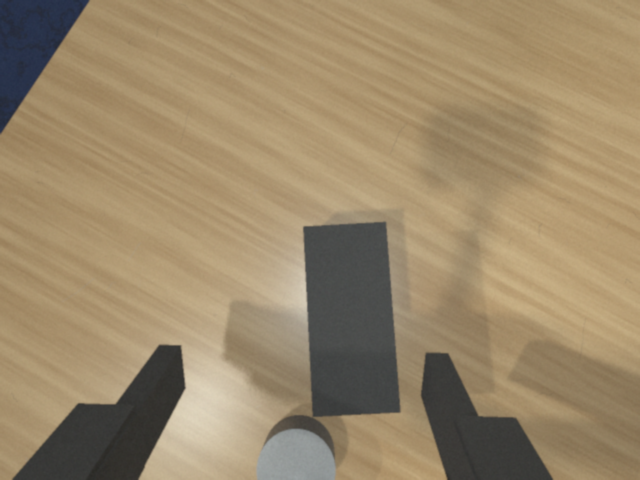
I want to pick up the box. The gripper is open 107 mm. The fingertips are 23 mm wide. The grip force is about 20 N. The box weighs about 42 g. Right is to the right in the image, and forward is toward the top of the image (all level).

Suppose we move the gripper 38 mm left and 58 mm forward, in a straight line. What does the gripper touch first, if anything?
The box

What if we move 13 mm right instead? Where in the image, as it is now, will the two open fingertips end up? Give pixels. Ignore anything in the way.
(213, 365) and (452, 373)

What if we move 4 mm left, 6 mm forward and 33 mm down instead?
(200, 342) and (400, 348)
